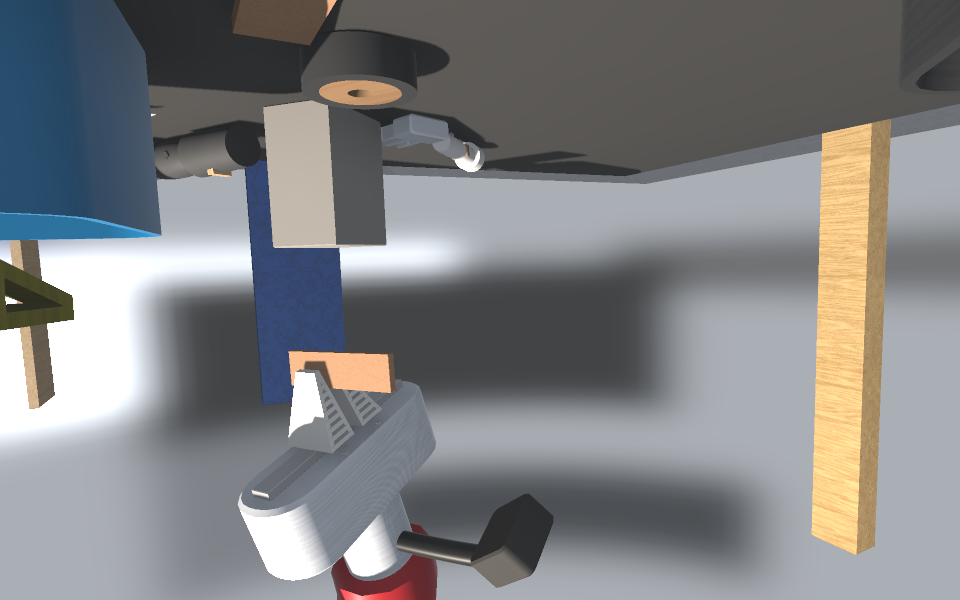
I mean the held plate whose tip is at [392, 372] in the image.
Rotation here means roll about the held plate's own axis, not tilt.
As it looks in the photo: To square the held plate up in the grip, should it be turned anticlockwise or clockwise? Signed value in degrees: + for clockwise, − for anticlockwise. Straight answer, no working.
-17
